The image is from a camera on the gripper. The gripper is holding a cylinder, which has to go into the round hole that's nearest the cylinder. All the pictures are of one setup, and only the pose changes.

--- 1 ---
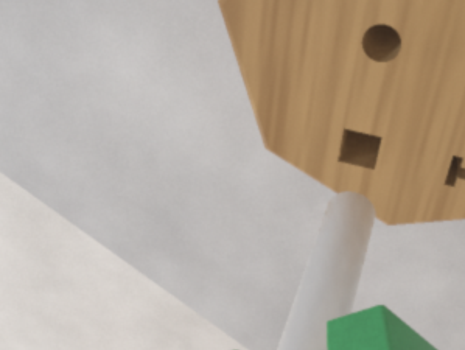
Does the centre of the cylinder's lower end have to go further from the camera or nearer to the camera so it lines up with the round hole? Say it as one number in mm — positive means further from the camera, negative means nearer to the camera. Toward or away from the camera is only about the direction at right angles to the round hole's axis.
-5
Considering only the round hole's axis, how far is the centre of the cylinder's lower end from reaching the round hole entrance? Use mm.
63 mm

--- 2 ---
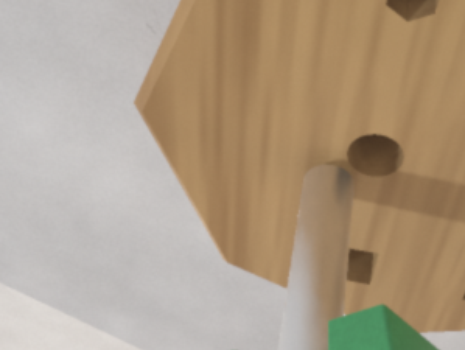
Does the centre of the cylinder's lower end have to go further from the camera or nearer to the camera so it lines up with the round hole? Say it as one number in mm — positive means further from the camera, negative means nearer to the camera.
-6
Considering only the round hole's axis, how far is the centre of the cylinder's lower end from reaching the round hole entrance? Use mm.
1 mm

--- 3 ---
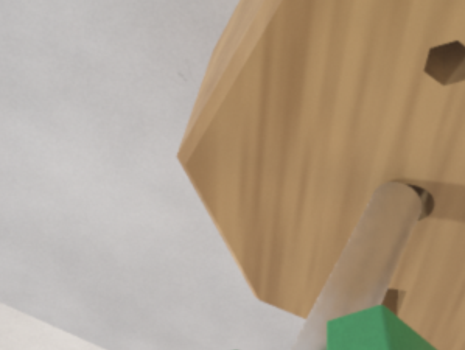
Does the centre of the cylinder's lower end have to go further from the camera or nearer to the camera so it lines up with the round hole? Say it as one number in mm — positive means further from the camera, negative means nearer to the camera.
2
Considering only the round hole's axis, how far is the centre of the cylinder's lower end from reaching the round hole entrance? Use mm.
1 mm
